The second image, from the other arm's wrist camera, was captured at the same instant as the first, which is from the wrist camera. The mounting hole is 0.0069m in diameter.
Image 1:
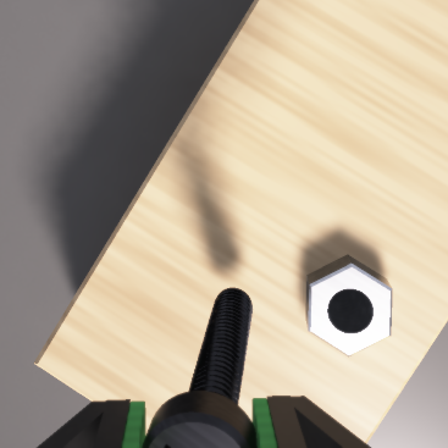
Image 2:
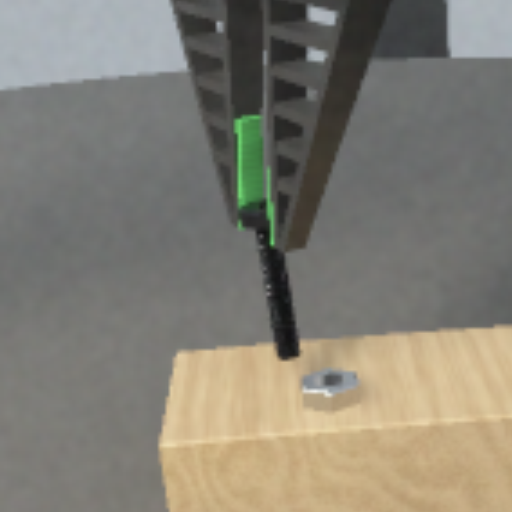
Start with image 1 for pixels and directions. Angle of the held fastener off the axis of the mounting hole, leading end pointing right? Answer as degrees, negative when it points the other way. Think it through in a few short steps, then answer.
Leading end at [233, 305]
30 mm back along its center line: [206, 429]
If it were straight, that would be at [221, 415]
The difference has a component of 16.4 px left
At about 9.49 px/mm, that's 16.4 / 9.49 = 1.7 mm
Its tail end leans asin(1.7 / 30) = 3° that way, so its leading end points right
So: 3

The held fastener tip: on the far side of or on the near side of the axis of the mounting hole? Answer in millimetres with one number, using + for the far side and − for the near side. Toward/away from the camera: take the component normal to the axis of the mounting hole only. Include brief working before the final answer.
Image 1: leading end at [233, 305], mounting hole at [350, 311]
Image 2: leading end at [288, 355], mounting hole at [329, 380]
Let g be the gap along the axis, d the offset away from image 1's camera, and s the offset to the right in image 1
s ≈ -17.4 mm
In image 1 it looks -5.9 mm out along the axis: 0.38 g + 0.9 d + 0.2 s = -5.9
In image 2 it looks 6.4 mm out along the axis: 0.92 g - 0.26 d - 0.31 s = 6.4
Solving: g = 0.3 mm, d = -2.8 mm
So: -2.8

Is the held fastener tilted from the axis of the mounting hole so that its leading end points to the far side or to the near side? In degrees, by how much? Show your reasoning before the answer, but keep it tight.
Leading end at [233, 305]
30 mm back along its center line: [206, 429]
If it were straight, that would be at [221, 415]
The difference has a component of 13.1 px to the far side
At about 9.49 px/mm, that's 13.1 / 9.49 = 1.4 mm
Its tail end leans asin(1.4 / 30) = 3° that way, so its leading end points to the near side
So: 3 degrees to the near side
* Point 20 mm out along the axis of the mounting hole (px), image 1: [374, 377]
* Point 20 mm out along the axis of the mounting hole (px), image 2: [323, 294]
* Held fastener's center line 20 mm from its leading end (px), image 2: [275, 274]
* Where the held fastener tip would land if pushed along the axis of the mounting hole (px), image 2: [288, 357]
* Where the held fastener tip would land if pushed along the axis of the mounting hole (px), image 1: [233, 304]
